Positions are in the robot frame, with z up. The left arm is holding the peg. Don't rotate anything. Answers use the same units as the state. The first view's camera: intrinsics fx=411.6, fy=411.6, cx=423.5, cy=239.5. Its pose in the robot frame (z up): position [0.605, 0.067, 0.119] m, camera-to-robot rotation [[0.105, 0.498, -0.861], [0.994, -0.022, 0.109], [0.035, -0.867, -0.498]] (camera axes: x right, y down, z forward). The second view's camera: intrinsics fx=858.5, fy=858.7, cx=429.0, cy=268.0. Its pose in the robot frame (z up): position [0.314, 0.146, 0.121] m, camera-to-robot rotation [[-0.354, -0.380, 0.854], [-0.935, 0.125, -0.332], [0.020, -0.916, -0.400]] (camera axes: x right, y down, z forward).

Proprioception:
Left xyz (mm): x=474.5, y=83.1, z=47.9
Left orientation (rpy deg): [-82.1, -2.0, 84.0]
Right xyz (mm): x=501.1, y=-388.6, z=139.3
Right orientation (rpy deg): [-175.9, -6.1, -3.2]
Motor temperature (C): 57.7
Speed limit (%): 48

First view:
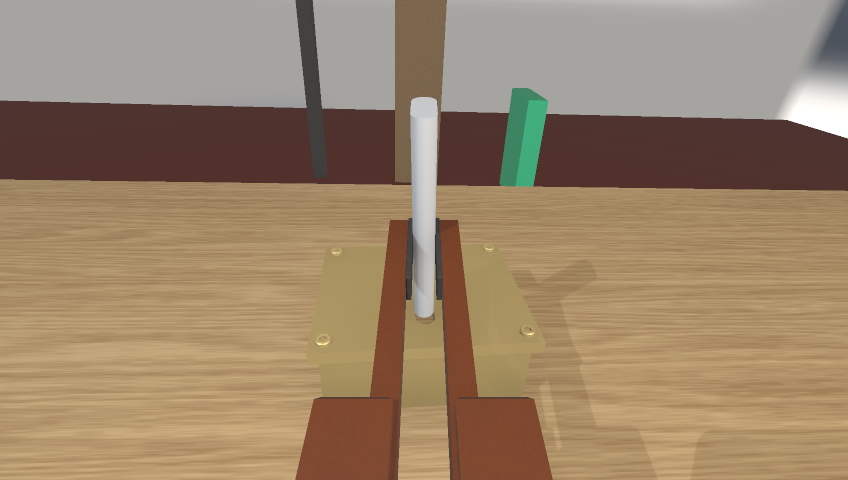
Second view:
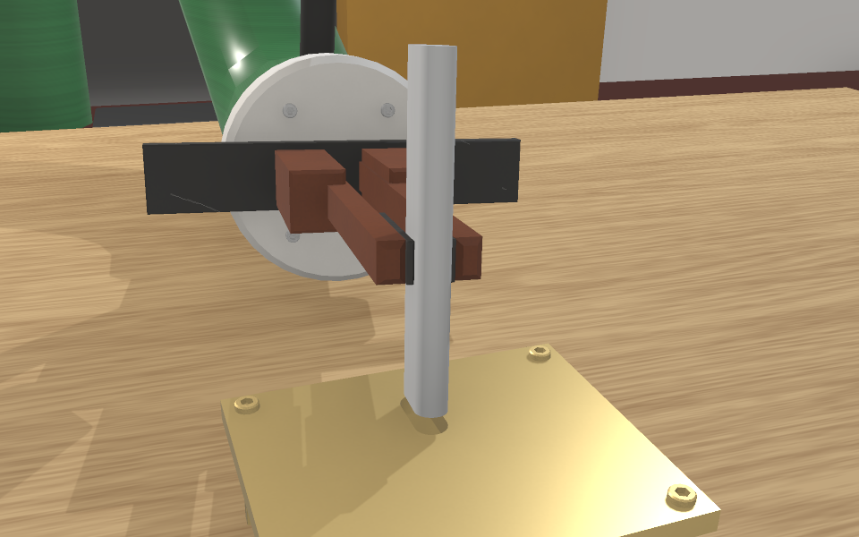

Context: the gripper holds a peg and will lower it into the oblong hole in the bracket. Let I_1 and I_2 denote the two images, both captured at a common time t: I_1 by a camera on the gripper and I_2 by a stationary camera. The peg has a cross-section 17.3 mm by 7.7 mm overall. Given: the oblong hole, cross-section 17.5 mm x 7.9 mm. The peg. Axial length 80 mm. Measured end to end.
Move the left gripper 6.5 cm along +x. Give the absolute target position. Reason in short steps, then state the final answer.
Now at x=474.5, y=83.1, z=47.9
Move by x=65.0, y=0.0, z=0.0
x: 474.5 + 65.0 = 539.5
y: 83.1 + 0.0 = 83.1
z: 47.9 + 0.0 = 47.9
Answer: x=539.5, y=83.1, z=47.9
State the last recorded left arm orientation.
[-82.1, -2.0, 84.0]
